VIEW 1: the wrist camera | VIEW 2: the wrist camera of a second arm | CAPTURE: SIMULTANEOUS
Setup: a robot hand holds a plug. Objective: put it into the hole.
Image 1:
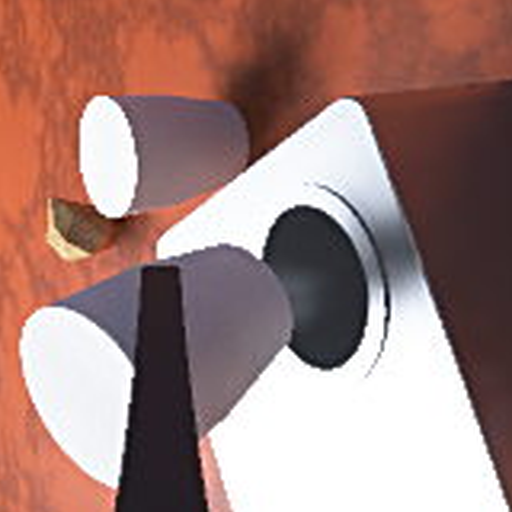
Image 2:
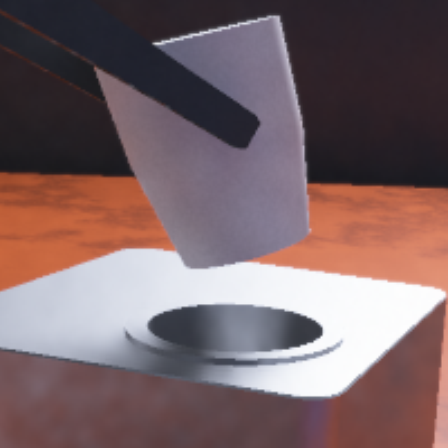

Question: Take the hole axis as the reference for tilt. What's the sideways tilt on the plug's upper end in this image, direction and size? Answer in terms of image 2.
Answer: Left, 18°
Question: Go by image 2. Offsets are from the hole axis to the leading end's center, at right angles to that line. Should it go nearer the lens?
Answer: Yes
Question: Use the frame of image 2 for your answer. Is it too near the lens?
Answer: No
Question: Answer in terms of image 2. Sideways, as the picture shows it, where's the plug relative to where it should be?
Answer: Too far right
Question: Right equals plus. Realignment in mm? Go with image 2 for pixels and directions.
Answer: -1 mm
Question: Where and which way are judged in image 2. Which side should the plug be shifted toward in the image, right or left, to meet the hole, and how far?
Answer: Left, 1 mm
